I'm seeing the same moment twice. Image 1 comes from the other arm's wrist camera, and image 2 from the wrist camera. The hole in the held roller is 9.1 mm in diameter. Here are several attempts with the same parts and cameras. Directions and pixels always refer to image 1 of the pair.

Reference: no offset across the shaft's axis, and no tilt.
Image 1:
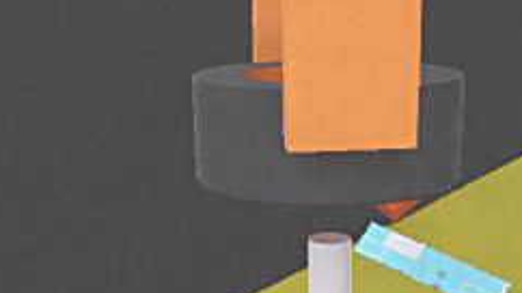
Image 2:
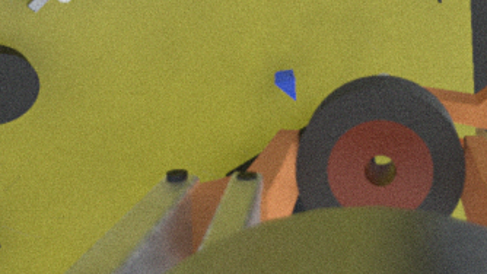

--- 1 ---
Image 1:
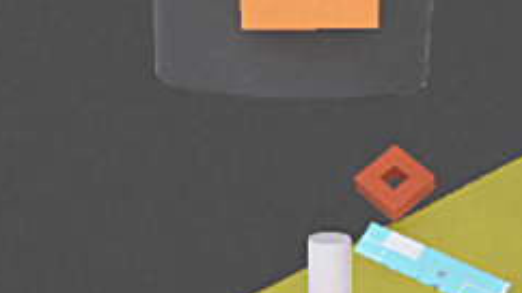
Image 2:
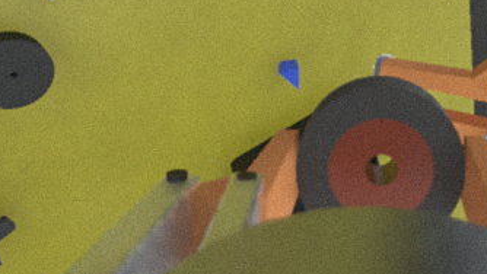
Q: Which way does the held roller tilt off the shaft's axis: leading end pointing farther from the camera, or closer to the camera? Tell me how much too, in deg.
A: Farther, 2 degrees

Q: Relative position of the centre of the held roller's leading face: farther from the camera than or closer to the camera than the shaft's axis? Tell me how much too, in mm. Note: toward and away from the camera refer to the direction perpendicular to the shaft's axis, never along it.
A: Farther, 0.3 mm

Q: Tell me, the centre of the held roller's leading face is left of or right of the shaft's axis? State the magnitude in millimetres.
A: Left, 6.4 mm
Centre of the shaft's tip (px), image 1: (329, 238)
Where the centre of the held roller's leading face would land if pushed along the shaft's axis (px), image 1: (294, 238)

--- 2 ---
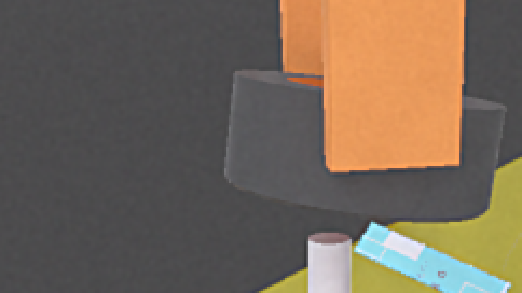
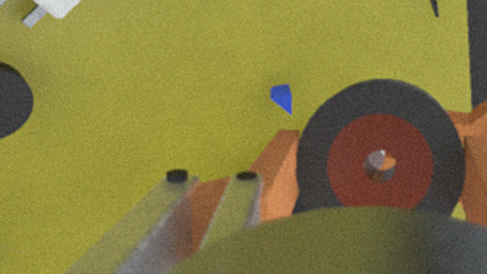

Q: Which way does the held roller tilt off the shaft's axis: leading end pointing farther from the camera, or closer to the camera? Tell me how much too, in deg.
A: Closer, 3 degrees

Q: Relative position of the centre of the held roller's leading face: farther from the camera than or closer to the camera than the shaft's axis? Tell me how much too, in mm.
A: Closer, 2.5 mm

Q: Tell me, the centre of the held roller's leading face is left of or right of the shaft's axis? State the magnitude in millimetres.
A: Right, 4.9 mm
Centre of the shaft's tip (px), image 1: (329, 238)
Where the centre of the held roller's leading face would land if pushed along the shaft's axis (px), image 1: (356, 242)
